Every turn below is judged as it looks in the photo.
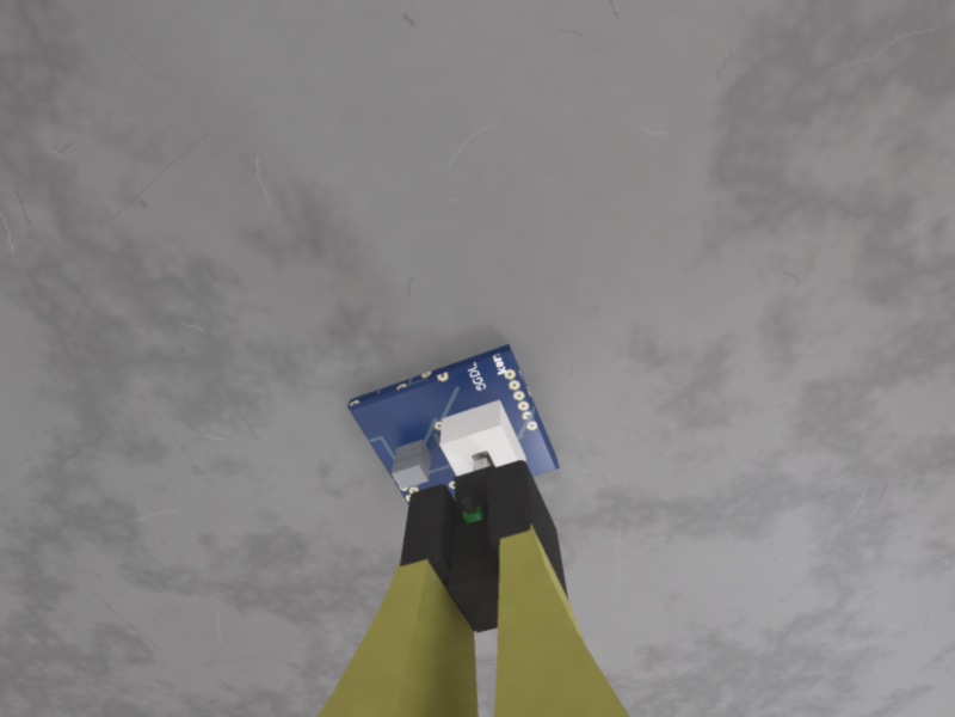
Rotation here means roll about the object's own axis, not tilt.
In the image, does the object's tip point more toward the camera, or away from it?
away
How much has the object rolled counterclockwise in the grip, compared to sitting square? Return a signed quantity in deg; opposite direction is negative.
0
